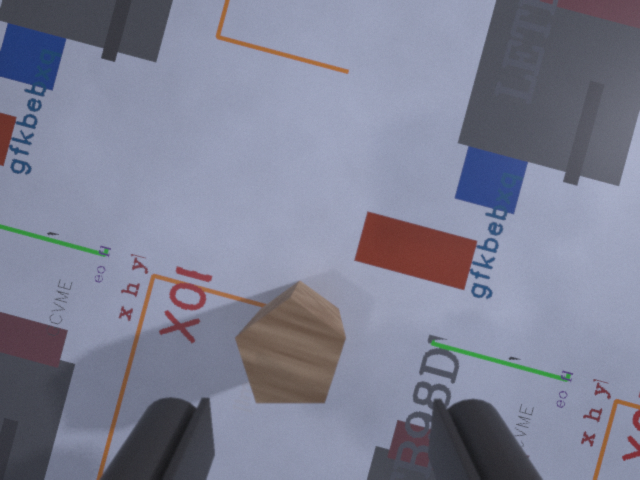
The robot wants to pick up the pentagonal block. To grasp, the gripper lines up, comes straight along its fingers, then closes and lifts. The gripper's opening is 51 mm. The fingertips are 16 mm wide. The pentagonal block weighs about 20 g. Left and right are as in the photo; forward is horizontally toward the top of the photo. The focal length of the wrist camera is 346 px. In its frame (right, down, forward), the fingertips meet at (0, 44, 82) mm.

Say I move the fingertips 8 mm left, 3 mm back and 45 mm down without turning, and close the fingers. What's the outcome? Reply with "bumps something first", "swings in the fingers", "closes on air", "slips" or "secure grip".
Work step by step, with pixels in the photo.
Open fingertips: (231, 368) and (370, 369)
Their height above the table: 22 mm
Way in: clear.
The fingers overlap it by 23 mm from their tips.
Width at the pads: 26 mm
Once gripped, the pads press on it about 20° from head-on.
Weight: about 20 g
Center of mass: (295, 335)
The pads can hold that.
Answer: secure grip
